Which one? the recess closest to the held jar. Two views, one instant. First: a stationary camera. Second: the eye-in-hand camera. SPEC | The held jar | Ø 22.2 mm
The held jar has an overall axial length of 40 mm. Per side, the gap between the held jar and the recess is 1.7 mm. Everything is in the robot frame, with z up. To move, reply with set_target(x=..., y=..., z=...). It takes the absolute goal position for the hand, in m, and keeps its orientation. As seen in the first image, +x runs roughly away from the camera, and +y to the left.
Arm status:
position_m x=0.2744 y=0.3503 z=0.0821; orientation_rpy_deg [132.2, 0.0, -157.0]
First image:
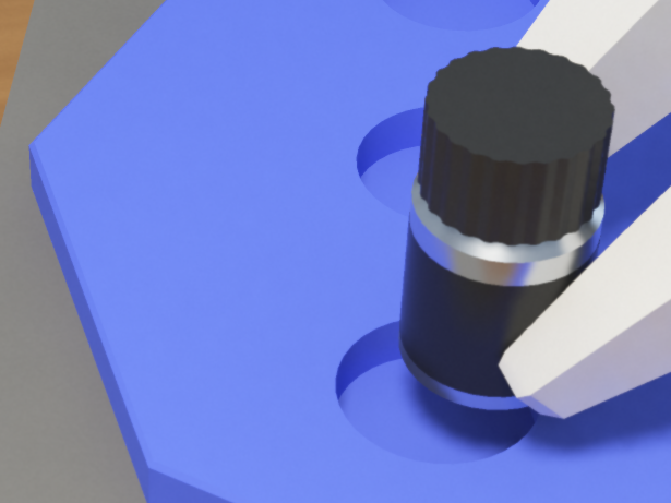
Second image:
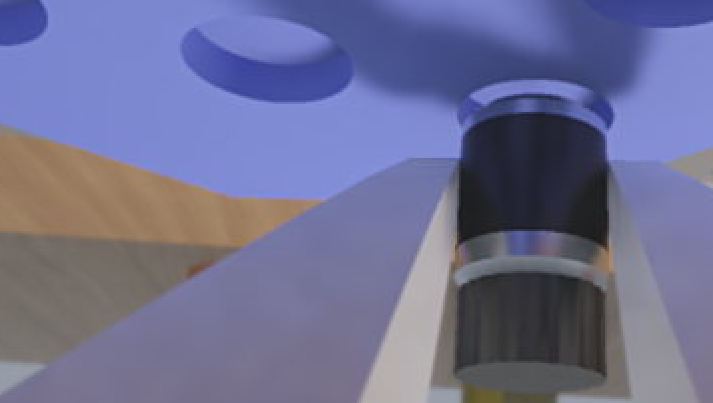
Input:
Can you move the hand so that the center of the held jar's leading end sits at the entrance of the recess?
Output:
set_target(x=0.2718, y=0.3560, z=0.0785)
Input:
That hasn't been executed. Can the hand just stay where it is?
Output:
set_target(x=0.2744, y=0.3503, z=0.0821)
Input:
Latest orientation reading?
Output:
[132.2, 0.0, -157.0]
